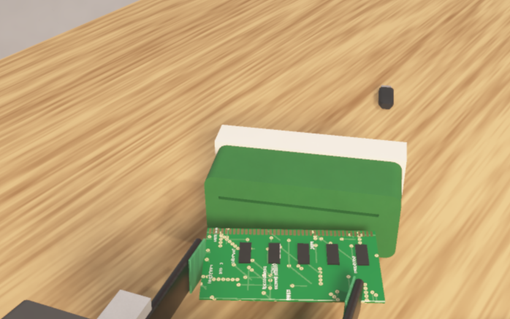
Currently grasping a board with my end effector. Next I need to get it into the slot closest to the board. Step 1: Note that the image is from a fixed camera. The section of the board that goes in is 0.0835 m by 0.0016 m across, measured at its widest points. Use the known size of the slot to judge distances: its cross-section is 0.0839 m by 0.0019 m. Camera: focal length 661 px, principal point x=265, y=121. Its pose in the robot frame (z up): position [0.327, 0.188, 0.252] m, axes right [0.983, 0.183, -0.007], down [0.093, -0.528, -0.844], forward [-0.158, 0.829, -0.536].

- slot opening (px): x=297, y=206
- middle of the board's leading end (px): x=291, y=230
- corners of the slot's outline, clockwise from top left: x=221, y=196, x=375, y=214, x=375, y=216, x=221, y=199
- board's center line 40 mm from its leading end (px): x=291, y=295
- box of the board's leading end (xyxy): [211, 227, 371, 232]
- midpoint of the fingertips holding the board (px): x=276, y=273
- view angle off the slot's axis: 40°
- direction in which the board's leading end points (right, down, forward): [0.02, -0.61, 0.79]
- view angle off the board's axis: 47°
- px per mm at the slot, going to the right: 1.9
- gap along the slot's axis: 0.0168 m
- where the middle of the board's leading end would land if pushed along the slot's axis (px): x=295, y=208

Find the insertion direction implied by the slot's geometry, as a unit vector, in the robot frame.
[0.00, 1.00, 0.00]

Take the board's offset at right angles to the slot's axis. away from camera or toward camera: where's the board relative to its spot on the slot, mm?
away from camera, 1.7 mm

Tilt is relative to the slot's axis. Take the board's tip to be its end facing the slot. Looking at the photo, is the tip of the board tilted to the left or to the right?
To the left.

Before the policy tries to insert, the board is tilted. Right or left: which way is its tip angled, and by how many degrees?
Left, 10 degrees

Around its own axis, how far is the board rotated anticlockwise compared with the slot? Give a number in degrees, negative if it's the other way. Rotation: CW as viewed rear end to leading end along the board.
-1

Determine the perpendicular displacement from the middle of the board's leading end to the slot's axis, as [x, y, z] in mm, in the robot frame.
[0.6, 0.0, 1.7]

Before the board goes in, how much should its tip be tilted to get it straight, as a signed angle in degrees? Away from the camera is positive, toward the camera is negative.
+4°
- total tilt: 11°
